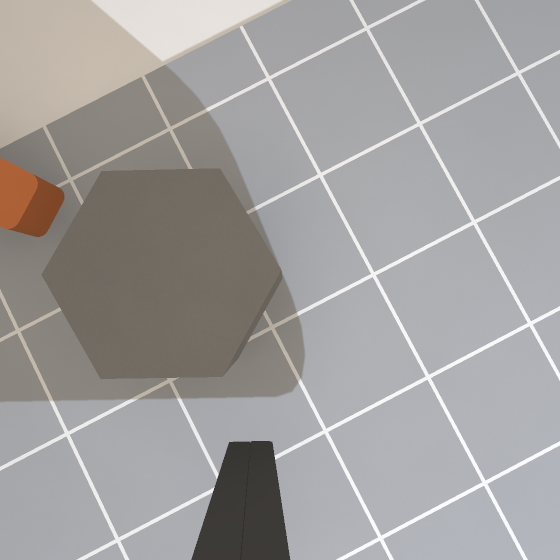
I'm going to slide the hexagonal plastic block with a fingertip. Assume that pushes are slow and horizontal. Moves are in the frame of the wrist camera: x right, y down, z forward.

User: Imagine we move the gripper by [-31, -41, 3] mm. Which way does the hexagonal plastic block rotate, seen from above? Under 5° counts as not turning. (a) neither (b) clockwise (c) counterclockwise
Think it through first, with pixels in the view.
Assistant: The push goes from [251, 445] to [155, 315].
In the view, it goes mostly up.
The center of mass is at [178, 276].
The push's line passes left of the center of mass.
Pushing up, left of the center of mass, turns it clockwise.
Answer: b
